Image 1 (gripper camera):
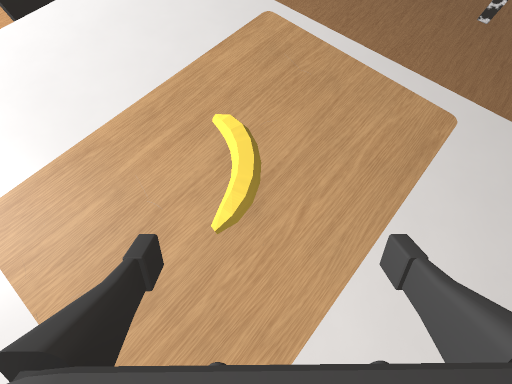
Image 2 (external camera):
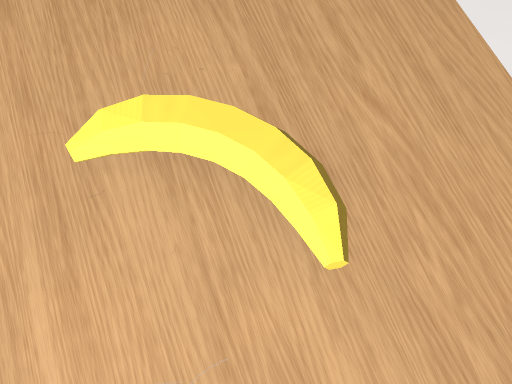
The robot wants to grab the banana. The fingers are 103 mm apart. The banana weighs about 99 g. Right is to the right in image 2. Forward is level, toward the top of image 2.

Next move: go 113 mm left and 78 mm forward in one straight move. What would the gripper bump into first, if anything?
Nothing
